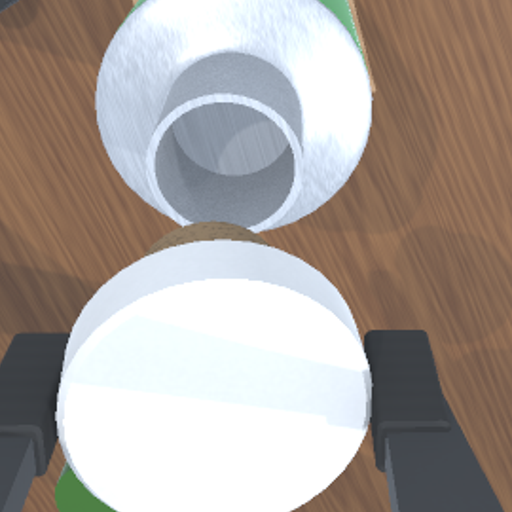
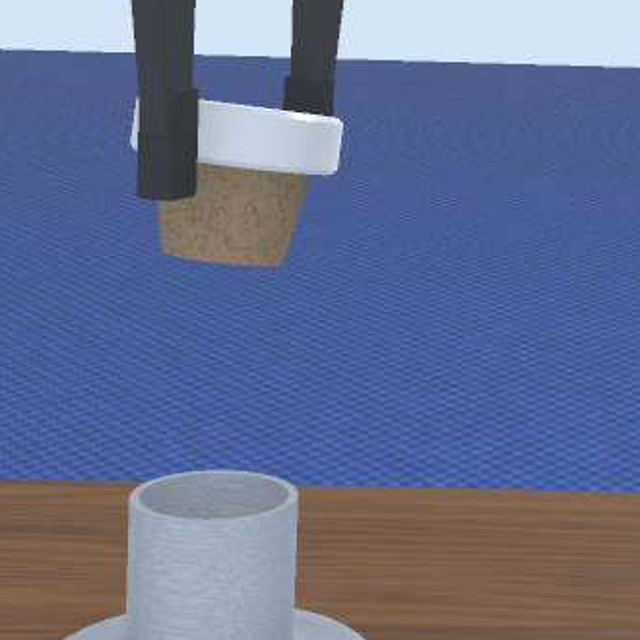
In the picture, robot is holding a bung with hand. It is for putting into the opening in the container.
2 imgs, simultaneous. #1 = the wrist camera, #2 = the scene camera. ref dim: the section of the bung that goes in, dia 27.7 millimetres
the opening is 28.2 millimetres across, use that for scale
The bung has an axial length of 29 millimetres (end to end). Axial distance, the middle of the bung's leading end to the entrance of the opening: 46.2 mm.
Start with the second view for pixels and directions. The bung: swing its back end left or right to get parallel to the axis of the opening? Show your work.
Leading end at (222, 257)
20 mm back along its center line: (235, 153)
If it were straight, that would be at (225, 152)
The difference has a component of 10.7 px right
At about 5.39 px/mm, that's 10.7 / 5.39 = 2.0 mm
Its back end leans asin(2.0 / 20) = 6° that way, so its leading end points left
Answer: left
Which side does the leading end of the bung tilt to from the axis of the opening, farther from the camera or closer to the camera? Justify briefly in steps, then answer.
If it were straight, the bung would be seen about 80° from end-on
It's seen about 84° from end-on
Its back end leans 84 - 80 = 4° farther from the camera, so its leading end points closer to the camera
Answer: closer
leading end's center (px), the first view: (209, 286)
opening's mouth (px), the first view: (225, 168)
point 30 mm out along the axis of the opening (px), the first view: (213, 239)
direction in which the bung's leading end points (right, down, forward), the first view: [-0.14, -0.38, 0.91]
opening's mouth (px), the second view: (214, 495)
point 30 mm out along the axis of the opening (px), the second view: (219, 341)
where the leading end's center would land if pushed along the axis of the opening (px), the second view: (214, 493)
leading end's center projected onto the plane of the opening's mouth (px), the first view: (228, 165)
